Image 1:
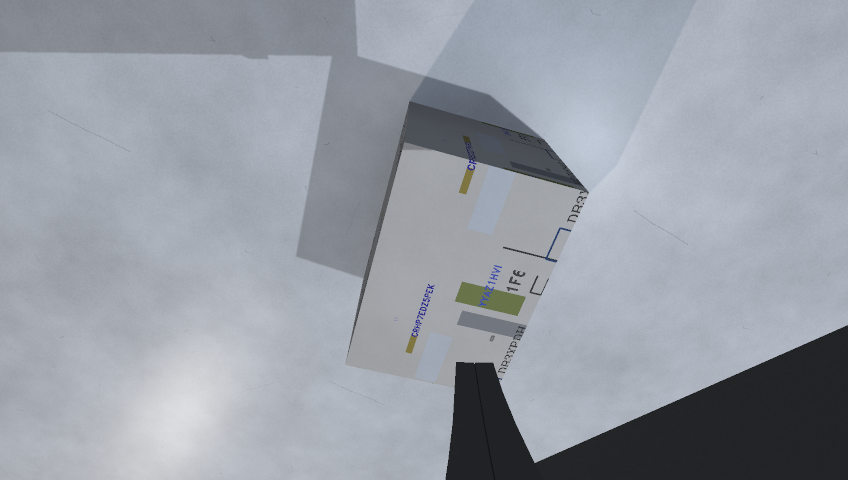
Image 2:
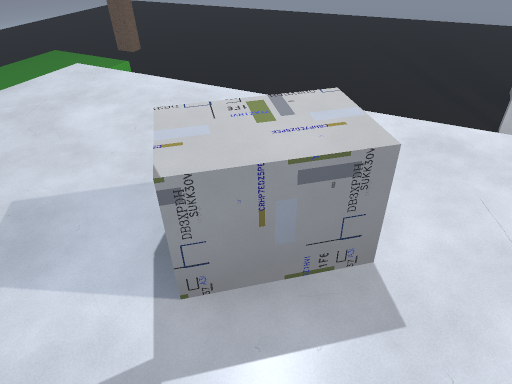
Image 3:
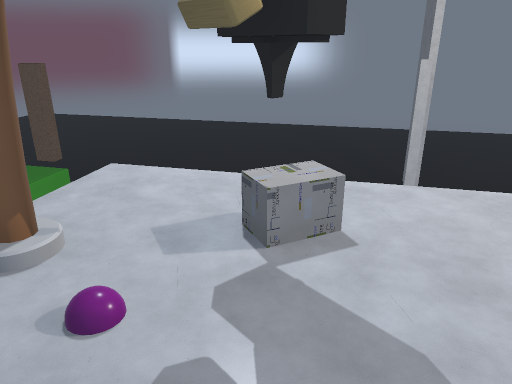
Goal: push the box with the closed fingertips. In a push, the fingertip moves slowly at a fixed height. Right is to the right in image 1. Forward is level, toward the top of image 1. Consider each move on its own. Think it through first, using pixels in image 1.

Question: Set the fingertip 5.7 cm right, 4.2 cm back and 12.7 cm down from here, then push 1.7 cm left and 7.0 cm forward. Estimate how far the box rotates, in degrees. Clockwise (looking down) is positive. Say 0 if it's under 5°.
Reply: Center of mass: (450, 245)
Path: (563, 258) to (545, 105)
Looking along the push, its line passes 5.0 cm right of the center of mass.
Pushing on the right turns it counterclockwise.
Answer: -16

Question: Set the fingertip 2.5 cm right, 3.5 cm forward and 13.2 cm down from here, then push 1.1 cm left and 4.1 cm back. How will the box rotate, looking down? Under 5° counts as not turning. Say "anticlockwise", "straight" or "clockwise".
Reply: Center of mass: (450, 245)
Path: (508, 84) to (475, 179)
Looking along the push, its line passes 0.3 cm left of the center of mass.
That leaves almost no lever to turn it.
Answer: straight
